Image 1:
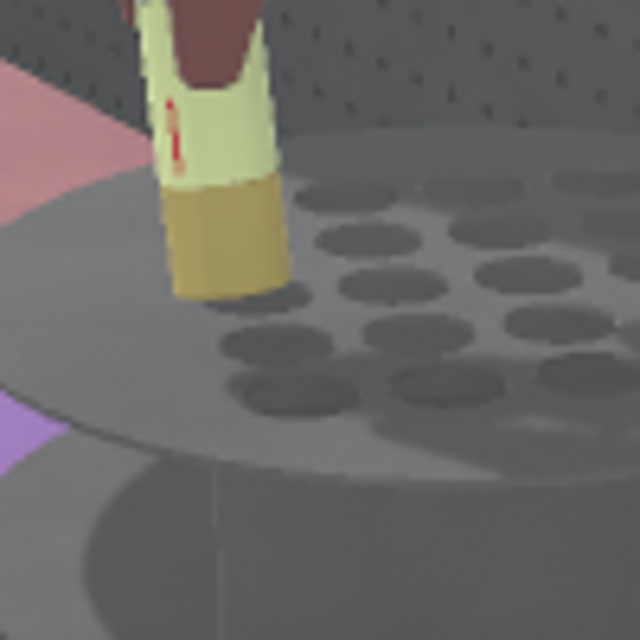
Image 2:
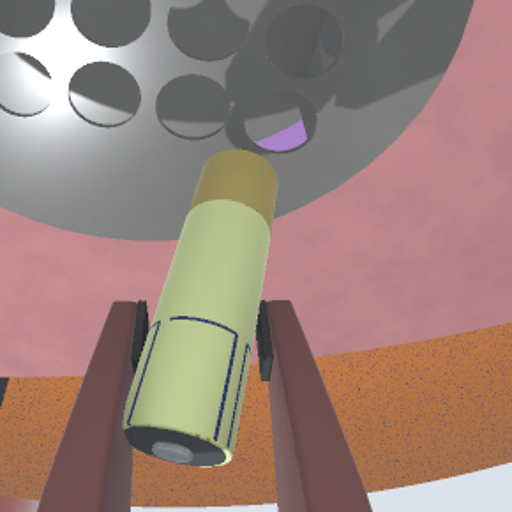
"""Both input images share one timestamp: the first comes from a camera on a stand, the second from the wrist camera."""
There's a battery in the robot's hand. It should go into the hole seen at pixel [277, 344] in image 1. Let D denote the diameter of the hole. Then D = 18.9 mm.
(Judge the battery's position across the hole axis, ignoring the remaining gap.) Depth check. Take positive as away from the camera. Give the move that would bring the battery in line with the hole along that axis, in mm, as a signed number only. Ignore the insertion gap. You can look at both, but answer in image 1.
+14

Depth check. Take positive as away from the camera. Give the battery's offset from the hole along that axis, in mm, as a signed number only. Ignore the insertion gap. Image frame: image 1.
-14

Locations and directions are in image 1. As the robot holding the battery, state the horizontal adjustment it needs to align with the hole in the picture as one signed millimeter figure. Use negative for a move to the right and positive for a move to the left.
-7 mm

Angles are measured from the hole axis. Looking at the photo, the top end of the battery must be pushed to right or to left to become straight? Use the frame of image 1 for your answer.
right

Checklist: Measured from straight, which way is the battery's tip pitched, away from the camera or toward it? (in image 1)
The tip is pitched 9° toward the camera.

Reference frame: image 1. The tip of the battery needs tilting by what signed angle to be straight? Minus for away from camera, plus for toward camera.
-9°
